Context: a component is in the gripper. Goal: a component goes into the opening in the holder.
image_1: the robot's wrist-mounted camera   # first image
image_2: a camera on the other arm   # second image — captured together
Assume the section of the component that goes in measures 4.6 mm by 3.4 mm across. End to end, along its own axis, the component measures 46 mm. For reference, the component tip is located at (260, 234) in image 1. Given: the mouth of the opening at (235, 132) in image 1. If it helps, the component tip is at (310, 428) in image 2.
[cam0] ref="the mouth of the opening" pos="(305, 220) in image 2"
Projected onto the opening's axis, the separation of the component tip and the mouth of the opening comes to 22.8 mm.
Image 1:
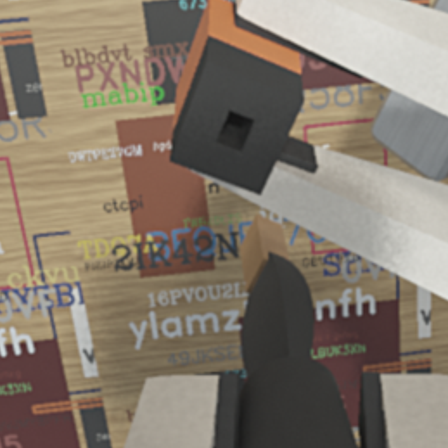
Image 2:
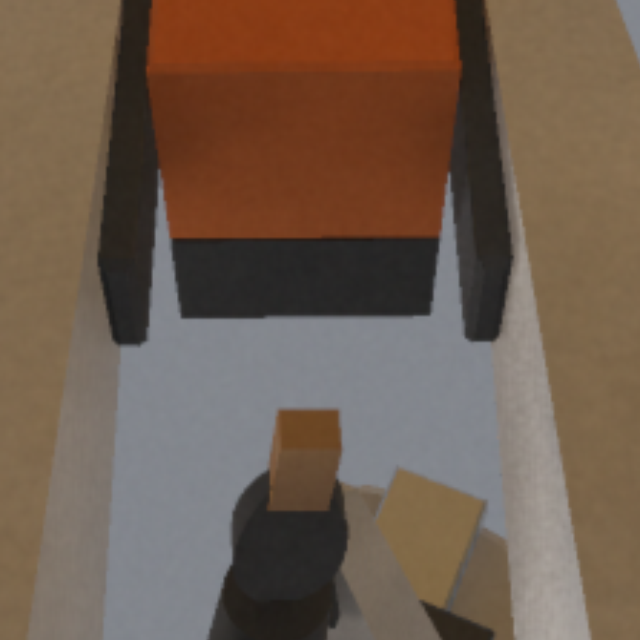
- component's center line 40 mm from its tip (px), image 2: (270, 625)
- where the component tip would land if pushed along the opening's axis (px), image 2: (309, 266)

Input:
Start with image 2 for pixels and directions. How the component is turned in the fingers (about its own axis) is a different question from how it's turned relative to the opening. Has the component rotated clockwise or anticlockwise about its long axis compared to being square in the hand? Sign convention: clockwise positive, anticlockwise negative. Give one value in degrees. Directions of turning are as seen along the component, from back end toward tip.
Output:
27

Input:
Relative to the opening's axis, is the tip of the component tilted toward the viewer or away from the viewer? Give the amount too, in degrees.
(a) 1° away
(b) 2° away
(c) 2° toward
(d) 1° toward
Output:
b
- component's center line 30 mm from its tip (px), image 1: (286, 388)
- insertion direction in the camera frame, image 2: [0.00, -0.63, -0.78]
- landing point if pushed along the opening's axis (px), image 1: (257, 142)

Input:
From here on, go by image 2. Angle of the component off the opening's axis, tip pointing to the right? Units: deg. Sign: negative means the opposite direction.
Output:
5

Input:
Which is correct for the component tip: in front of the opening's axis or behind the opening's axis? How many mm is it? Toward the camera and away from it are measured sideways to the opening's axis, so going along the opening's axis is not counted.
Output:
in front, 3.3 mm

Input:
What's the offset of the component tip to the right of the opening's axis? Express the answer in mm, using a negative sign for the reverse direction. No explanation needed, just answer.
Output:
0.2

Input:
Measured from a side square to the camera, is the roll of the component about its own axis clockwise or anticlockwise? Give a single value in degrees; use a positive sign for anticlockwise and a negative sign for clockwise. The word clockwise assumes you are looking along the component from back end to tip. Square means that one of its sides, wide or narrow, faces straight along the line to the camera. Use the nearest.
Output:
-14
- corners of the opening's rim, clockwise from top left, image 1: (229, 111), (254, 121), (241, 152), (216, 143)
